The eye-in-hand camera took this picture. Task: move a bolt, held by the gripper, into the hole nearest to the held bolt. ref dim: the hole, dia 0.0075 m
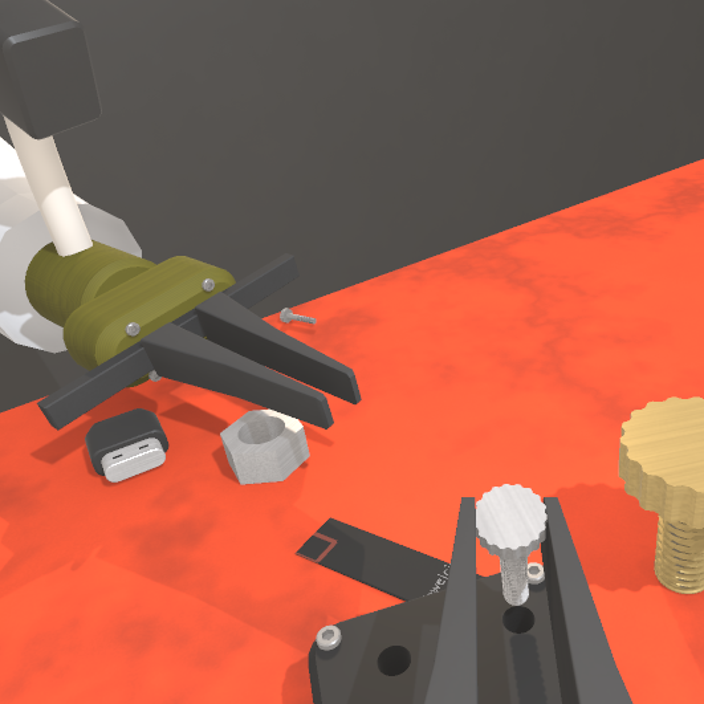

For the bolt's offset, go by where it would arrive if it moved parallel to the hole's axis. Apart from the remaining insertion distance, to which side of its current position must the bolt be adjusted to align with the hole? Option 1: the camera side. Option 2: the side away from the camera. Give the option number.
1
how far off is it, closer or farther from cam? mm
farther, 3.1 mm
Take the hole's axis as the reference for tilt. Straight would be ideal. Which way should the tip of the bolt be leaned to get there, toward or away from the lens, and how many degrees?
Toward the lens, 16°
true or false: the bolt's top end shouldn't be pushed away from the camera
false
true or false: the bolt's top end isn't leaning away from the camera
true
